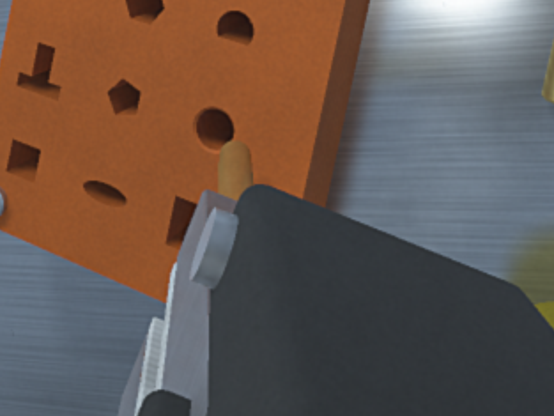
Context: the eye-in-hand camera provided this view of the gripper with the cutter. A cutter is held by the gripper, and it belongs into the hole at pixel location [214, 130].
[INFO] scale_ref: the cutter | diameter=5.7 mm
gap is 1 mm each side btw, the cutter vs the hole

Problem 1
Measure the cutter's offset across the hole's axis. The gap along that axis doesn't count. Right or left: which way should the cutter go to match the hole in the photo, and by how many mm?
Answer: Left, 6 mm

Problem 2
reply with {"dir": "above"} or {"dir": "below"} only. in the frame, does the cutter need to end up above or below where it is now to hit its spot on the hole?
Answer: {"dir": "above"}

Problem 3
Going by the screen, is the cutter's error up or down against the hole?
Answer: The error is down on the screen.

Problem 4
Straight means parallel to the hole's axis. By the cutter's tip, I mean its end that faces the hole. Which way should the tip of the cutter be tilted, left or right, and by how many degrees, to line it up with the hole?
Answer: Right, 21 degrees

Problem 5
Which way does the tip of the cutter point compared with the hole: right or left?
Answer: Left

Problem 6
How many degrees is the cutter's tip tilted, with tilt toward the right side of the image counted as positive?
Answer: -21°
